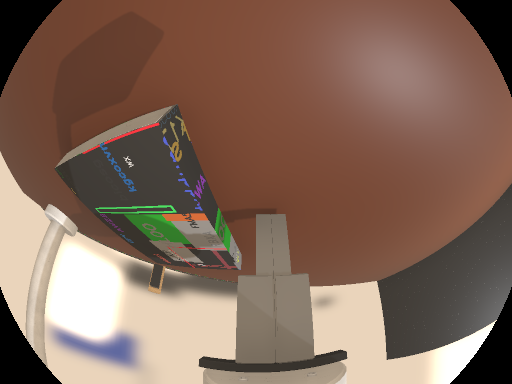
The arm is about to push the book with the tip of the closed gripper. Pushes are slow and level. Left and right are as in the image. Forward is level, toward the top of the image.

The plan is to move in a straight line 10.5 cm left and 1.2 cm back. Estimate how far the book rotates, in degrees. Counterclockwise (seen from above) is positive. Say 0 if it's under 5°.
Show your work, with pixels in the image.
The push goes from (270, 216) to (157, 220).
In the image, it goes mostly left.
The center of mass is at (157, 225). Projected to the push's height, it's at (158, 221).
The push's line passes through the center of mass.
Pushing left, through the center of mass, slides it with almost no turn.
Answer: 0
